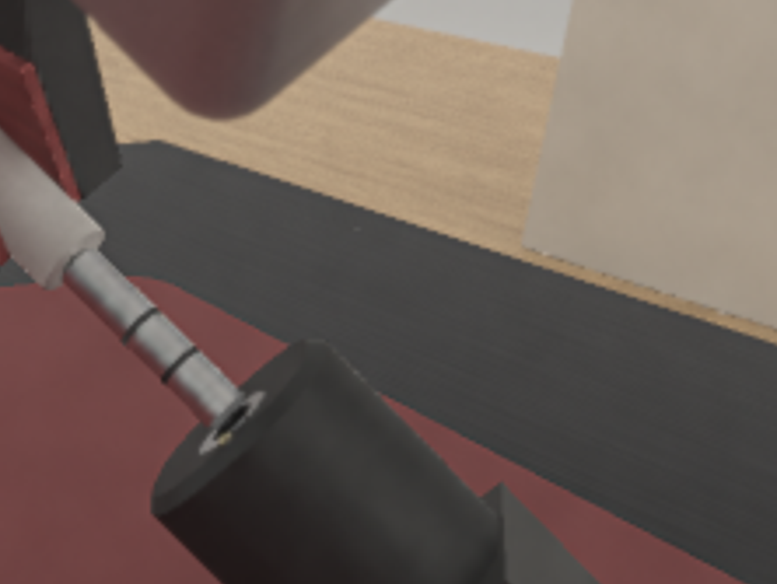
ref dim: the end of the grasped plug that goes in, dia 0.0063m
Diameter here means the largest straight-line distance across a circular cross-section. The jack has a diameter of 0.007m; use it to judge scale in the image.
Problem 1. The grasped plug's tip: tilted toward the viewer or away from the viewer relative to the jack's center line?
Toward
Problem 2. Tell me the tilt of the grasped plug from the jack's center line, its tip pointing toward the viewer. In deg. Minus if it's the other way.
17
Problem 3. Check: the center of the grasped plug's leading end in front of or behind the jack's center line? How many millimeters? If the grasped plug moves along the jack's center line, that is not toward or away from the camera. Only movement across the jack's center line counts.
Can't tell exactly from this view: probably between 7.0 mm in front and 4.0 mm behind. A closer look or another angle would help.
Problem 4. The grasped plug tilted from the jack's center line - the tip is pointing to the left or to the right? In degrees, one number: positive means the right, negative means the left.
0
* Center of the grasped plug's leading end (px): [231, 416]
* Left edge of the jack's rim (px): [212, 440]
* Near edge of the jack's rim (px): [235, 425]
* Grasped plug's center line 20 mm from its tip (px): [125, 311]
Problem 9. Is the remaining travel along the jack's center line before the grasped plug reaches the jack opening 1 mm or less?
Yes
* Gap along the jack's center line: 0.8 mm
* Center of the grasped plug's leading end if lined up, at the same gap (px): [227, 417]
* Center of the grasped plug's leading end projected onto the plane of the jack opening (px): [235, 421]
